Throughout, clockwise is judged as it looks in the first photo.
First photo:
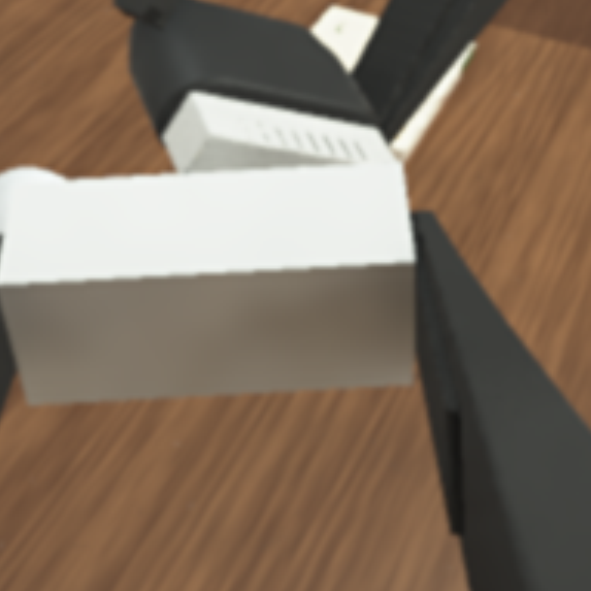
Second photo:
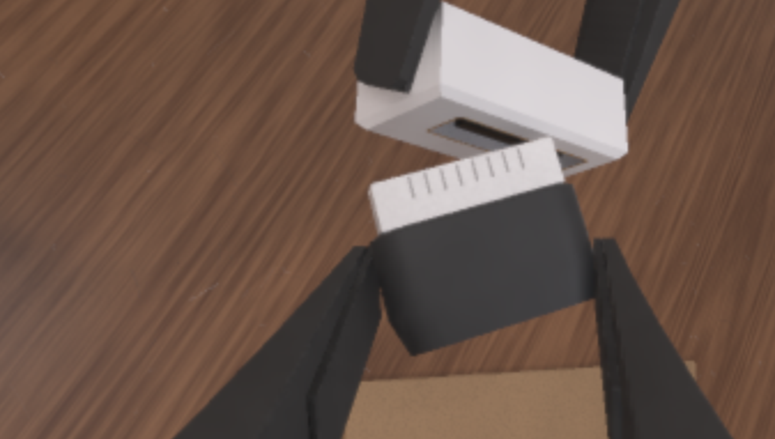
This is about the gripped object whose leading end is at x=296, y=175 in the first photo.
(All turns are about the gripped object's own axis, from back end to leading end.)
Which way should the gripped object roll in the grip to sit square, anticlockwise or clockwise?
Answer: clockwise
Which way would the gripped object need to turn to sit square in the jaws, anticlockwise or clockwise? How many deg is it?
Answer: clockwise, 14°
